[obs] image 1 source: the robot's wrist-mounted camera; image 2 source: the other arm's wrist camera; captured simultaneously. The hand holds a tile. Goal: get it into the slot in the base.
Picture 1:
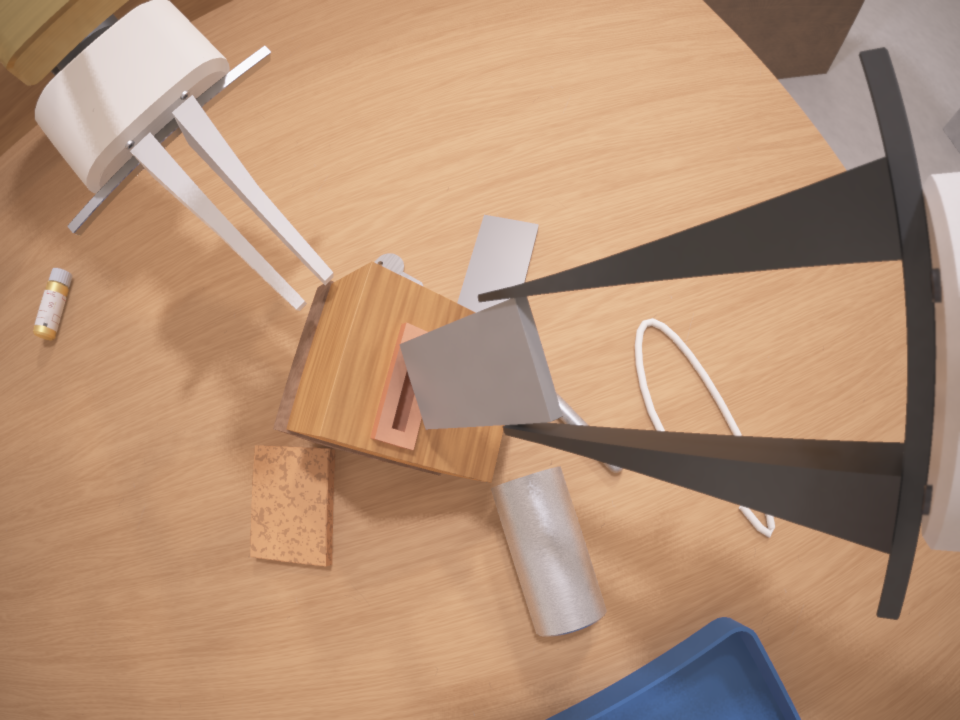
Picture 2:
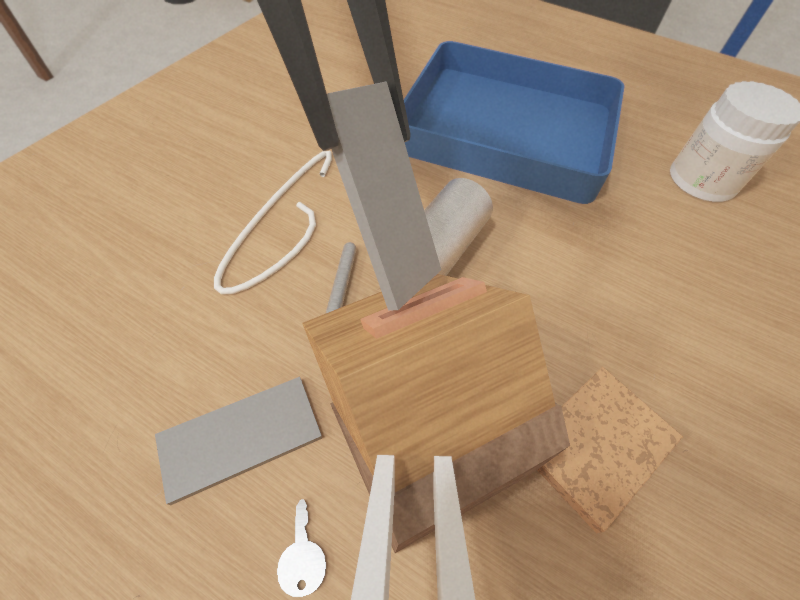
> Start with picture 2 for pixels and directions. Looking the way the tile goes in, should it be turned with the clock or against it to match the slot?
With it
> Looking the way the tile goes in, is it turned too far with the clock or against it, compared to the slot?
Against it
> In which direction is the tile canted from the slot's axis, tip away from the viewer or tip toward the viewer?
Away
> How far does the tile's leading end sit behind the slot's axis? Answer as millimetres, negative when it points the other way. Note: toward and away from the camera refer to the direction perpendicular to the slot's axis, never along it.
0.3
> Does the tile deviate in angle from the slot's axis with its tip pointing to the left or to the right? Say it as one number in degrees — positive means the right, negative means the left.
1
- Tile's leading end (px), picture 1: x=417, y=385
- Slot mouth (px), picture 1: x=409, y=386
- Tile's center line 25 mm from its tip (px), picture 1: x=446, y=378
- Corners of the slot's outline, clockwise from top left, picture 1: x=414, y=341, x=427, y=346, x=404, y=432, x=391, y=428
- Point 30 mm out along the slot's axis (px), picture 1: x=449, y=384
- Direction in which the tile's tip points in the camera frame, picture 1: [-0.54, 0.14, 0.83]
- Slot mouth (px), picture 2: x=421, y=300
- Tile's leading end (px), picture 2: x=416, y=289
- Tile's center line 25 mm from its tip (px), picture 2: x=398, y=232
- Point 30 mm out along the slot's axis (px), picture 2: x=400, y=231
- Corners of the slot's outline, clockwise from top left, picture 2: x=377, y=316, x=457, y=283, x=464, y=285, x=382, y=319
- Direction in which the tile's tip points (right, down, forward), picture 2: [0.30, 0.88, 0.36]
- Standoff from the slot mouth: 5.3 mm
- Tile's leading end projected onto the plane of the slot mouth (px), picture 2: x=420, y=300
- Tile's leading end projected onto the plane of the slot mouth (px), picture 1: x=410, y=385
